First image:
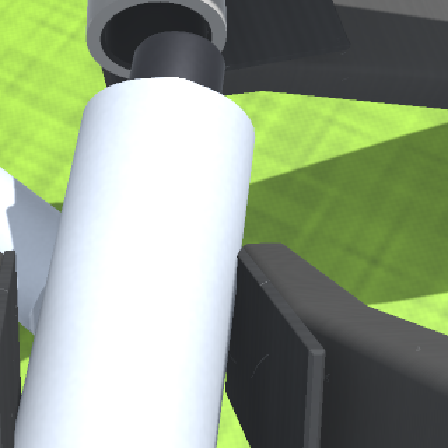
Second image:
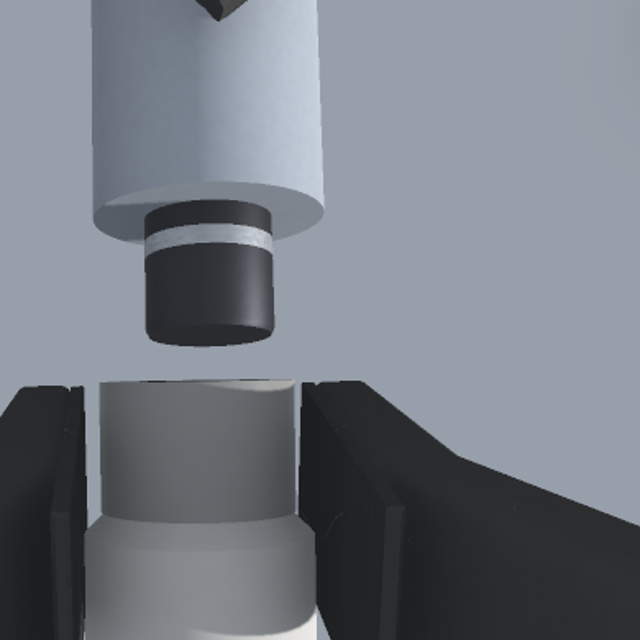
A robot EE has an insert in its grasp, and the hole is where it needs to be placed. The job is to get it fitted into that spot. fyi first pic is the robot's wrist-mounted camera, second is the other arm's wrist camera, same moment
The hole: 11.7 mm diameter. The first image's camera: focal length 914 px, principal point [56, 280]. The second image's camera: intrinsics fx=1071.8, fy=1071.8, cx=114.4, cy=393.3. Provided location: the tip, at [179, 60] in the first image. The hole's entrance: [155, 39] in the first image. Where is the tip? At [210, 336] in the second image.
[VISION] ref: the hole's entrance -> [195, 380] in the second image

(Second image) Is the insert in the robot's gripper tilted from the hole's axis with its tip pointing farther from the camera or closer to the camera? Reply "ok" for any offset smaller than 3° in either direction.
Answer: closer
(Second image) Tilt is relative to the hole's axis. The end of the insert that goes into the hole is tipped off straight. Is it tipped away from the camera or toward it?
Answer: toward
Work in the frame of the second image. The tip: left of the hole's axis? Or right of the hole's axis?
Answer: right
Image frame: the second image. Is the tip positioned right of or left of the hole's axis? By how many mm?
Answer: 1.2 mm right
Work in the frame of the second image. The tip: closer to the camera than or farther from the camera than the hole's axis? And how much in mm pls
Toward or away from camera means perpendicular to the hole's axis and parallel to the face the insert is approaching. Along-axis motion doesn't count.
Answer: 2.5 mm closer
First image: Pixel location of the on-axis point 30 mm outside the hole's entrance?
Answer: [156, 280]
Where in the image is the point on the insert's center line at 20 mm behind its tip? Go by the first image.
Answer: [152, 216]
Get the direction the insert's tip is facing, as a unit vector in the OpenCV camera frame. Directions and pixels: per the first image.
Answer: [0.19, -0.90, 0.40]
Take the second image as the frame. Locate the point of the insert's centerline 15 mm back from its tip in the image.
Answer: [206, 154]
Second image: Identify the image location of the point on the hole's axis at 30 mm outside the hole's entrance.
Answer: [190, 12]
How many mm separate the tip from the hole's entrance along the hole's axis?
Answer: 3.6 mm
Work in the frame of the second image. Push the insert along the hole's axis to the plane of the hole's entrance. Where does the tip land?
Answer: [210, 380]
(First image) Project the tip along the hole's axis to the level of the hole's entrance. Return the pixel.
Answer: [179, 34]
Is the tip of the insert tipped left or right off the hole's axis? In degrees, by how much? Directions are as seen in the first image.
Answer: 9° right
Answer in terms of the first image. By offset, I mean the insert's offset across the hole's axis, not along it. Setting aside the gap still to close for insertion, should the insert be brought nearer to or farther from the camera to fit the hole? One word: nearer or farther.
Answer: farther
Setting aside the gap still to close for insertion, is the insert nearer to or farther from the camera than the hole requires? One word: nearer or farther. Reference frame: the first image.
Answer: nearer
